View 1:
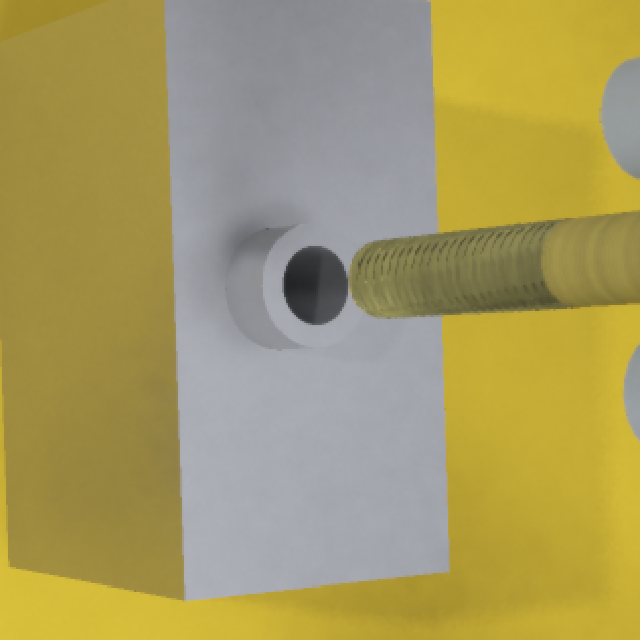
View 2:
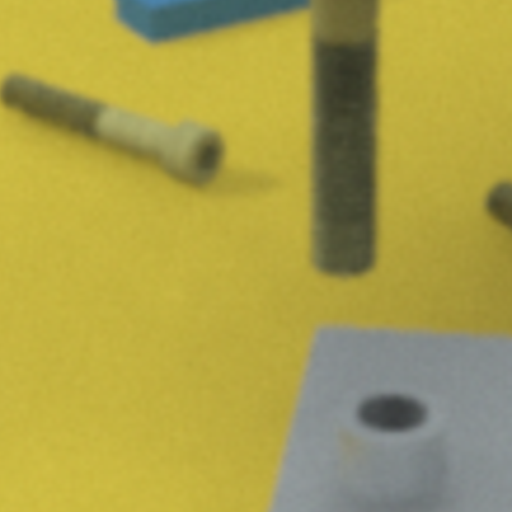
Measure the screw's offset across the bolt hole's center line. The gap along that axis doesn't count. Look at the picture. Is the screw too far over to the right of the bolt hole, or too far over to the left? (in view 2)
left
